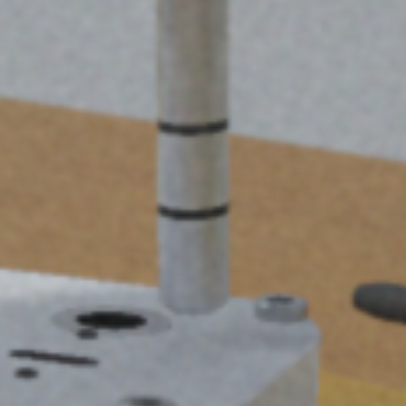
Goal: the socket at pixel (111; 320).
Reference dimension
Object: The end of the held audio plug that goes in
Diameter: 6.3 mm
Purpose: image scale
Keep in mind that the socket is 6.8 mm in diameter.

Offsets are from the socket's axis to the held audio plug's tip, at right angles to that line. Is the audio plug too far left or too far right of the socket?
right

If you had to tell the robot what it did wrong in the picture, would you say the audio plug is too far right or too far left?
I'd say it's too far right.

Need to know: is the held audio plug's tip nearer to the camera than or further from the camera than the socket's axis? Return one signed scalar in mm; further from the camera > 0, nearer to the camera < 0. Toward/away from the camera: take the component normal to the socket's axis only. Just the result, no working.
-4

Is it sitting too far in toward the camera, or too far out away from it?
Too far in toward the camera

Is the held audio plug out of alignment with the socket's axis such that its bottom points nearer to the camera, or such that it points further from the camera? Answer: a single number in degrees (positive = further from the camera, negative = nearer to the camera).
+3

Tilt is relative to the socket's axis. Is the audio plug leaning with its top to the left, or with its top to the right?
Top to the left

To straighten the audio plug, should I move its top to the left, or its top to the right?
Top to the right

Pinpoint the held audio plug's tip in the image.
(194, 308)

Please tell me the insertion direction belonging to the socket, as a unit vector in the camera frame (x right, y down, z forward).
[-0.01, 0.93, 0.37]

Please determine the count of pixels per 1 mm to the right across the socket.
10.8

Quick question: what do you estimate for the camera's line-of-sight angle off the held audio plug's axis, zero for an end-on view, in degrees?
73 degrees

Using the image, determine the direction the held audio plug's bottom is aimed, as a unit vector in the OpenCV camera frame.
[0.05, 0.91, 0.40]

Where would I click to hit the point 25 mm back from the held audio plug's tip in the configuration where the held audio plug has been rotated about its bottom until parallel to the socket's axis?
(209, 27)

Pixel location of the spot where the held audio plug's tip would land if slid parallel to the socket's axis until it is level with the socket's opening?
(193, 334)
